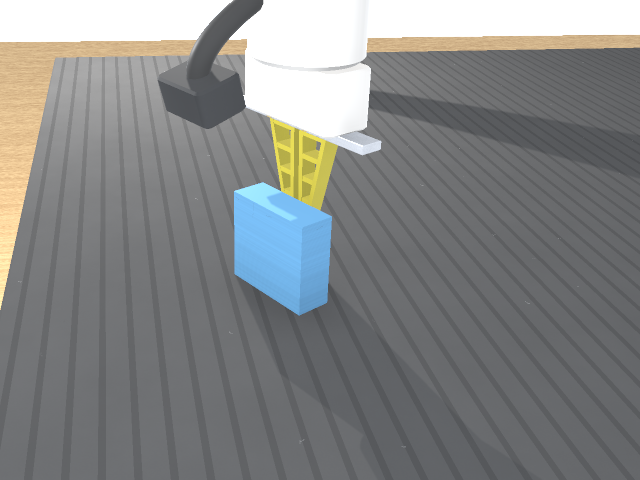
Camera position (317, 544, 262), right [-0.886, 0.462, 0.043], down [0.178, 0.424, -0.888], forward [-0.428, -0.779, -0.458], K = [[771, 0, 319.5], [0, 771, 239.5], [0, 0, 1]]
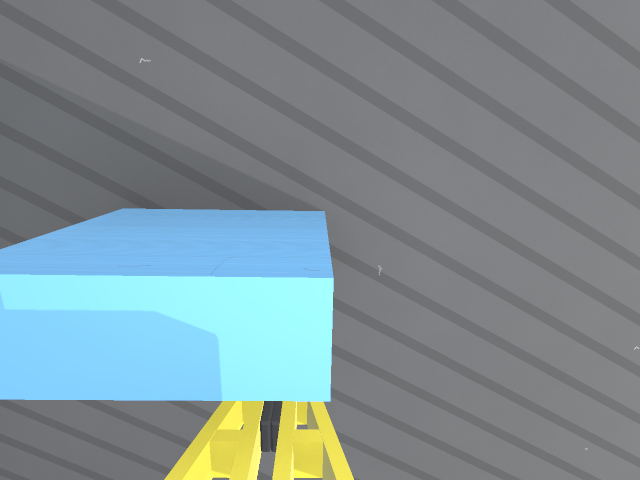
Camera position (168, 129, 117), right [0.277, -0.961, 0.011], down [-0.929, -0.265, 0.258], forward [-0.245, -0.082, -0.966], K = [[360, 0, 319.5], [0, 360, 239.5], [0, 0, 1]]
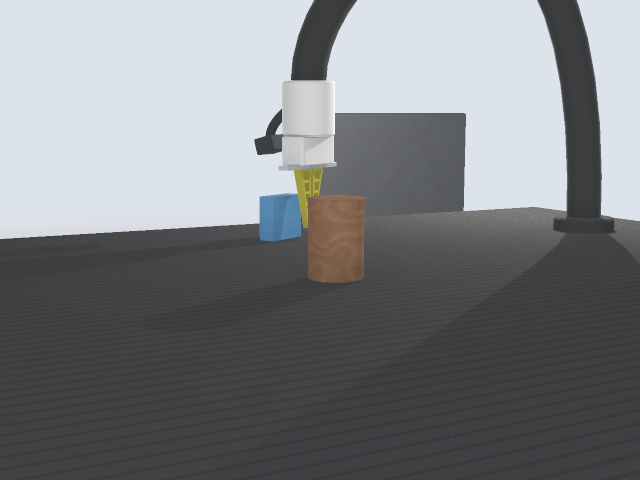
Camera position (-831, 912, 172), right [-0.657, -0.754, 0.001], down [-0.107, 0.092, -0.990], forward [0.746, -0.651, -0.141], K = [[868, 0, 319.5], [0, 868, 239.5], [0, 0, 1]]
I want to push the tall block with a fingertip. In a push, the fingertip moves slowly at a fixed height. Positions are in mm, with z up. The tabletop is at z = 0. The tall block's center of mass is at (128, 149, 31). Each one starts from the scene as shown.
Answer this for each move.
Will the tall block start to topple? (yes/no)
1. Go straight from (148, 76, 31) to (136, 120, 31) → no
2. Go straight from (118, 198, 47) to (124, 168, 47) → no
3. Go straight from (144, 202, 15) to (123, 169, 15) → no
